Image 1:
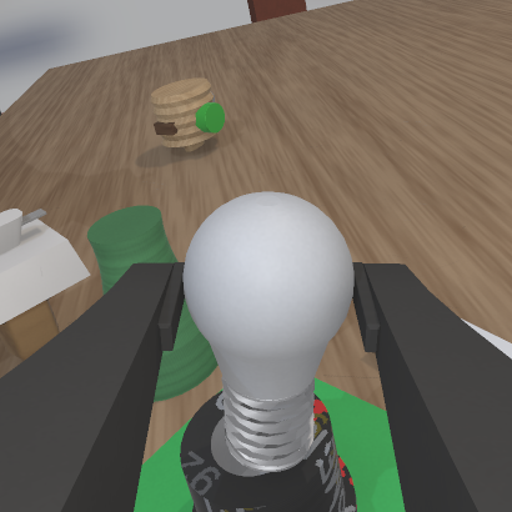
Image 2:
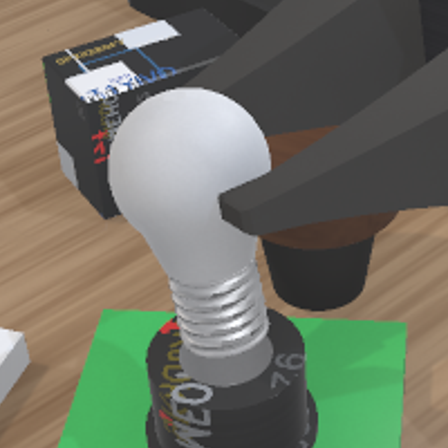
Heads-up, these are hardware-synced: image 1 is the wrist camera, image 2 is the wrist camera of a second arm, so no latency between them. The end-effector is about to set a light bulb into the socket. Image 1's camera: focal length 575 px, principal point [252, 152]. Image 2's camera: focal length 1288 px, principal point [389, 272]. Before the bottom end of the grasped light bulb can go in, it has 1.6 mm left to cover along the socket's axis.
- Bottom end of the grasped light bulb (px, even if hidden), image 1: [268, 436]
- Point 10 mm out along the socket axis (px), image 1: [244, 395]
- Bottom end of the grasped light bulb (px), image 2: [226, 333]
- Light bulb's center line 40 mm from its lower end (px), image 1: [268, 250]
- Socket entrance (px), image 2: [225, 353]
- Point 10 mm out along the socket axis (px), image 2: [222, 313]
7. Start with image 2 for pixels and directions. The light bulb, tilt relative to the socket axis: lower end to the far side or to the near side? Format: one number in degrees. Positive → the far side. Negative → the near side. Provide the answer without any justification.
-9
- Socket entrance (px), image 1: [255, 435]
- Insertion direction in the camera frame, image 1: [0.20, 0.91, 0.36]
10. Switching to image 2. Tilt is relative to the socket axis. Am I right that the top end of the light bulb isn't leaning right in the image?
Yes
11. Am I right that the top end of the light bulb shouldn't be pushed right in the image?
No
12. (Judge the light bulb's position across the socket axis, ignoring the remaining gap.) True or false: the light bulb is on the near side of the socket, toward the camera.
False
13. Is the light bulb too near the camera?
No
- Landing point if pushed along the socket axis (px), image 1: [270, 442]
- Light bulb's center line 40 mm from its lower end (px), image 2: [185, 144]
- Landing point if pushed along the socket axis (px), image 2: [226, 340]
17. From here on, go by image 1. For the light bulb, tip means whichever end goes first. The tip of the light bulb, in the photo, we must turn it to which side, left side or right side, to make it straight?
right
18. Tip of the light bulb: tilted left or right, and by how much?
Left by 11°
